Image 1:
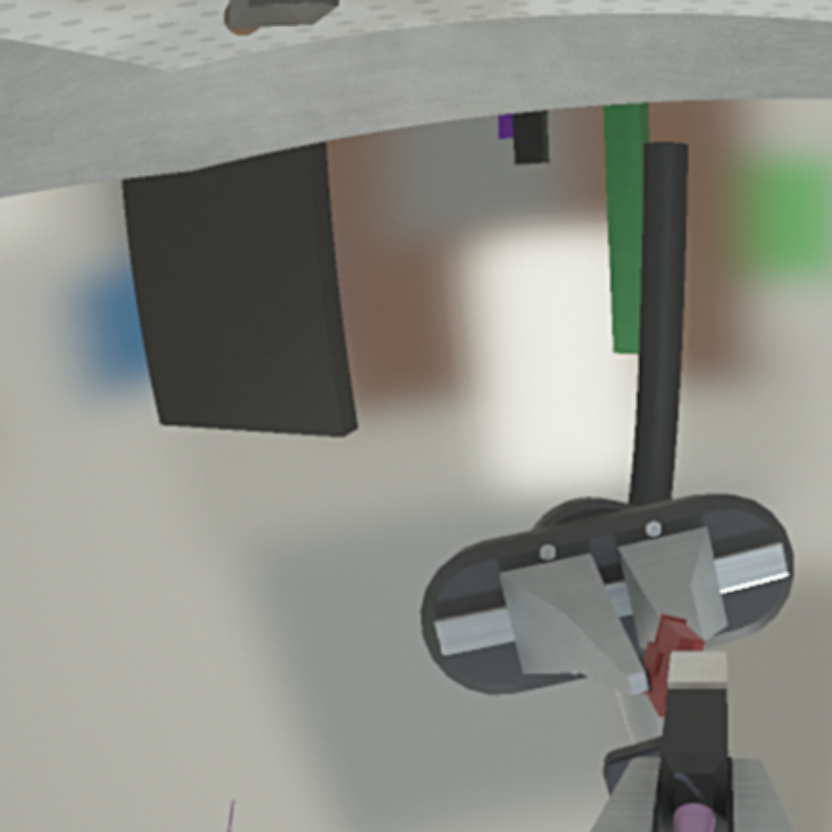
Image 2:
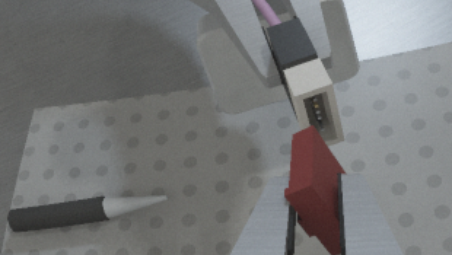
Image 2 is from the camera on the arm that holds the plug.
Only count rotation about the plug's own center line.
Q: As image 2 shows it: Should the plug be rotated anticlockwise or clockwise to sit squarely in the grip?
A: clockwise

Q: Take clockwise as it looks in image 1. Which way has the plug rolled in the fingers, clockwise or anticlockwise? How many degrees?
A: 26.8 degrees clockwise

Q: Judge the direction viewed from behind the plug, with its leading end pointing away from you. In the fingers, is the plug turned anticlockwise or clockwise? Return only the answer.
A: anticlockwise

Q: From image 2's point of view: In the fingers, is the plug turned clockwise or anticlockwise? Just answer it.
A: anticlockwise
